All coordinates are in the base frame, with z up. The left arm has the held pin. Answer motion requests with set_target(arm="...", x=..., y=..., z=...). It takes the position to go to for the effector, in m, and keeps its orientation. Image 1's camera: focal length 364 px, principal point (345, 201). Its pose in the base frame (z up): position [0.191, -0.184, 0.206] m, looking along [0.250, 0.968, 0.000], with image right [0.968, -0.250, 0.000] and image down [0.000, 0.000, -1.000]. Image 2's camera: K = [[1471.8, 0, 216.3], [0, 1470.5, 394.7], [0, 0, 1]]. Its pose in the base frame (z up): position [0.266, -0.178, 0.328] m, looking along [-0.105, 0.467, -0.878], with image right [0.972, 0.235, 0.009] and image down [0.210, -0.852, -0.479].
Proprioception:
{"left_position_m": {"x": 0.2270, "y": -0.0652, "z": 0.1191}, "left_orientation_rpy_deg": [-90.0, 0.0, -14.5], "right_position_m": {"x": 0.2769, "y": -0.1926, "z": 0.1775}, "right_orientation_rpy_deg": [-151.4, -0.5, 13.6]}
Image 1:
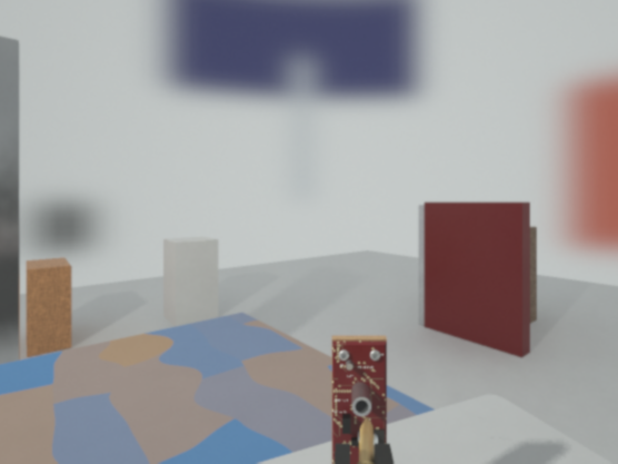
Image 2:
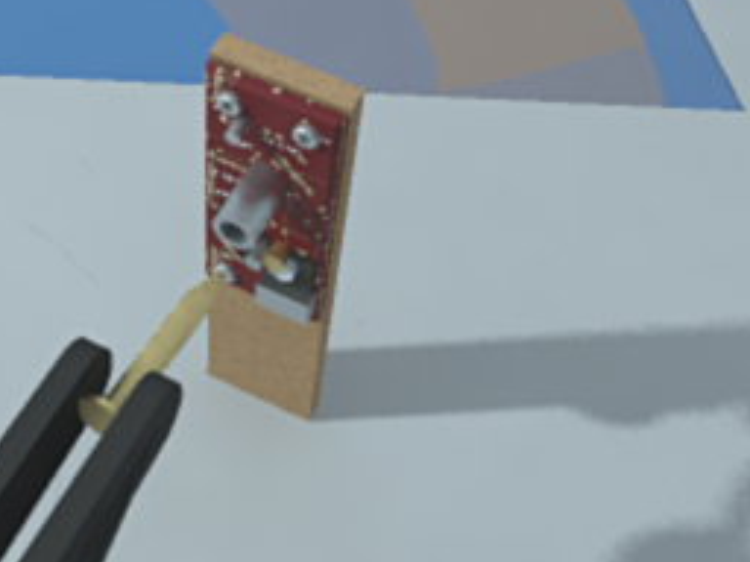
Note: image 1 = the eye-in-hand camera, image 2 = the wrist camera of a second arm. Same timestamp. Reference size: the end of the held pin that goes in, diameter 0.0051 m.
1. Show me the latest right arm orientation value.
[-151.4, -0.5, 13.6]
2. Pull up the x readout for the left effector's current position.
0.2270
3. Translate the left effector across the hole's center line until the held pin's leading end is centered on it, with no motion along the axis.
set_target(arm="left", x=0.2252, y=-0.0647, z=0.1194)
